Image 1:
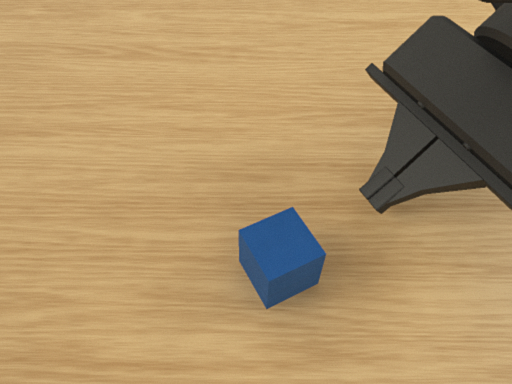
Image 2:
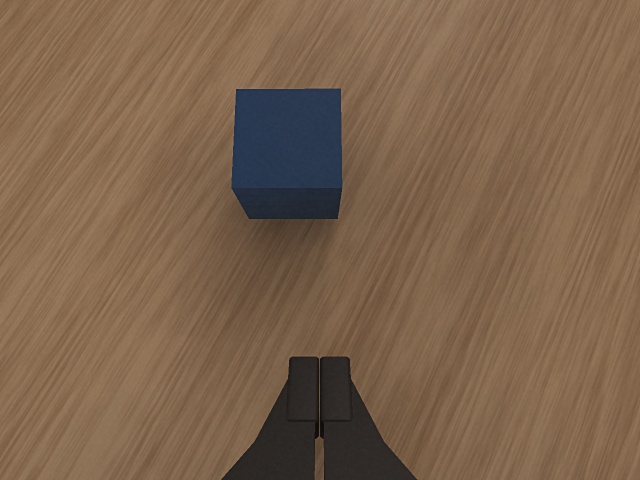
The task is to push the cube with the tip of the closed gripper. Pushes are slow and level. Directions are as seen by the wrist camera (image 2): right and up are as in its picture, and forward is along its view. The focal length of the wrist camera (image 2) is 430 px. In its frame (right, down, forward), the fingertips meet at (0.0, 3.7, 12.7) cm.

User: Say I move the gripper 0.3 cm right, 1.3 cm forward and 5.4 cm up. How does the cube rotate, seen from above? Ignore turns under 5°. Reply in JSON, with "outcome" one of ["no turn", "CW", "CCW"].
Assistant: {"outcome": "CCW"}

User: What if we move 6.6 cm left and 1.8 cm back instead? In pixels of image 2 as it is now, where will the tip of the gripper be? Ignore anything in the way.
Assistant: (60, 385)
